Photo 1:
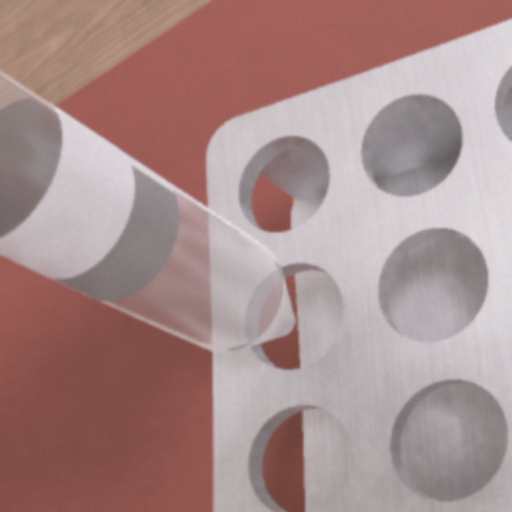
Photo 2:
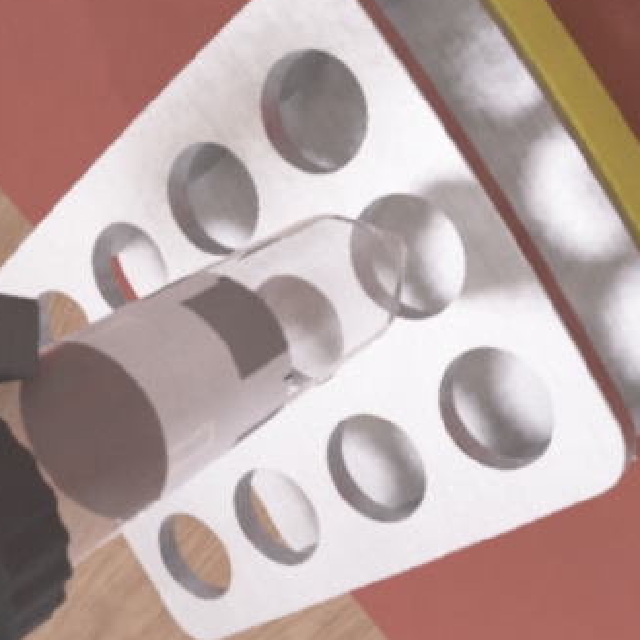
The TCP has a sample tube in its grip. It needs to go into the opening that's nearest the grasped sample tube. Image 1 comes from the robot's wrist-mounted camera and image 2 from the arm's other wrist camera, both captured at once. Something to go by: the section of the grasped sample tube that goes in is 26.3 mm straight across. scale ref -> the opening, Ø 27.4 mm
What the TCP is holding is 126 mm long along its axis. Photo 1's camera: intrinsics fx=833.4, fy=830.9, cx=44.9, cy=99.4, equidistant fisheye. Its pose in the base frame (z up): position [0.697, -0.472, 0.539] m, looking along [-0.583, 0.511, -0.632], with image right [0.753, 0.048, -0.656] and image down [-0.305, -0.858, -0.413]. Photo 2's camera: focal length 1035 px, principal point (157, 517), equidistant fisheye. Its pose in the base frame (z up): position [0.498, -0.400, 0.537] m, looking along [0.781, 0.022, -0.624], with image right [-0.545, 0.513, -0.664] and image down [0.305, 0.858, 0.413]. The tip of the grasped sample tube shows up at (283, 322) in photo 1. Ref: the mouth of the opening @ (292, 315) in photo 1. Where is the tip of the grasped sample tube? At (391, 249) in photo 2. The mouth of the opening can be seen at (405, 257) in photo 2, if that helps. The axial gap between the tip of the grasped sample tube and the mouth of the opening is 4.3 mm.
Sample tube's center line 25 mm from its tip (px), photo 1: (228, 293)
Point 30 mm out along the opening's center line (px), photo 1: (234, 287)
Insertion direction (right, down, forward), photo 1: [0.66, 0.41, 0.63]
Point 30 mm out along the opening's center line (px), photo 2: (326, 294)
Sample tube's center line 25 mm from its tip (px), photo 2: (333, 284)
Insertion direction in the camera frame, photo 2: [0.66, -0.41, 0.62]
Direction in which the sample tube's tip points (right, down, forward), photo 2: [0.60, -0.46, 0.66]
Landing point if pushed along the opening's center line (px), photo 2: (401, 244)
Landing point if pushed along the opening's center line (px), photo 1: (290, 326)
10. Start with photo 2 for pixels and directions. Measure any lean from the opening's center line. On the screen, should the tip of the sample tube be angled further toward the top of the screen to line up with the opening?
No
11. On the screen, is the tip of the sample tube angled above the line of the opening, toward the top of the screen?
Yes
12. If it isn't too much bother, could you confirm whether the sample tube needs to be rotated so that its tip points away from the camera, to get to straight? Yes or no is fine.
No
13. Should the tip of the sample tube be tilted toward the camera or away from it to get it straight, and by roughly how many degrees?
Toward the camera, 3°
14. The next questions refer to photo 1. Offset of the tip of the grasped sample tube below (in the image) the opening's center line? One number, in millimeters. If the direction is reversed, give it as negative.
3
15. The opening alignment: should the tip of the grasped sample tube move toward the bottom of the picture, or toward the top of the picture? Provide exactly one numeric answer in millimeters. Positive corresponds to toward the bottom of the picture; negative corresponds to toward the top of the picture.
-3
